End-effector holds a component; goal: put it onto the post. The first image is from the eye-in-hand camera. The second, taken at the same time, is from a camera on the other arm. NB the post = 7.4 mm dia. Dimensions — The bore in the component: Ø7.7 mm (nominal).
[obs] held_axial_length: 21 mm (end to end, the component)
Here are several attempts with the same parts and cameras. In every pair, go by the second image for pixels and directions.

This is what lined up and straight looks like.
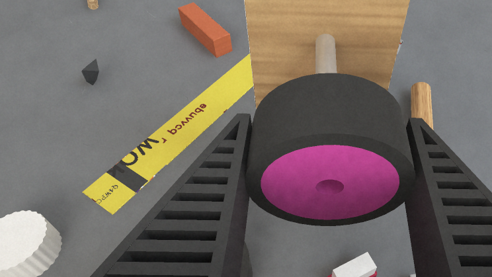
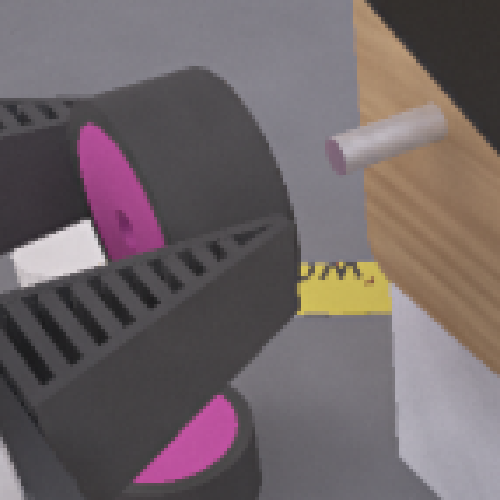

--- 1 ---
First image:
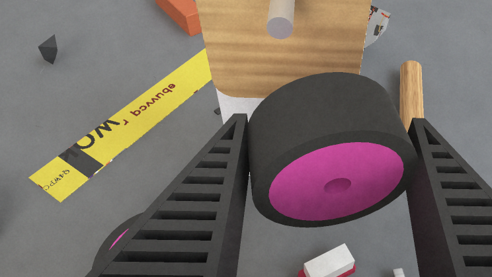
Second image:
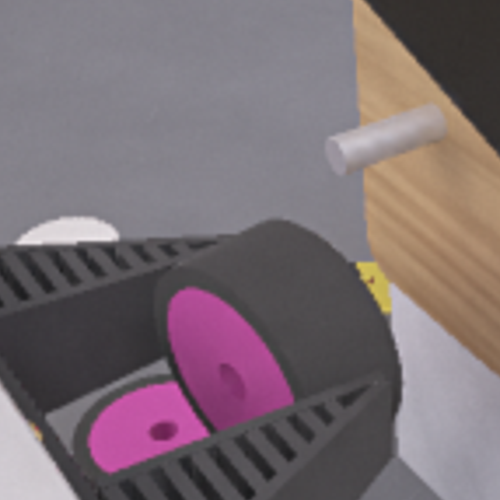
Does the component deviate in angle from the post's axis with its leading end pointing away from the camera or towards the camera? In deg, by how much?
9.1° away
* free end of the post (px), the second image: (335, 156)

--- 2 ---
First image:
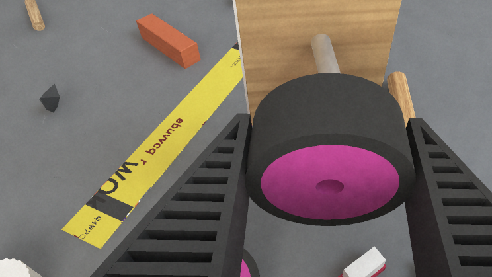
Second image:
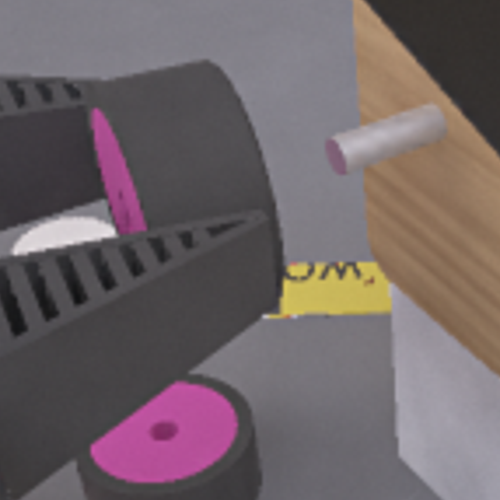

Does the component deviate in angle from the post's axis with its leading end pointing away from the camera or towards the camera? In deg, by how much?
7.6° towards
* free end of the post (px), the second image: (335, 156)
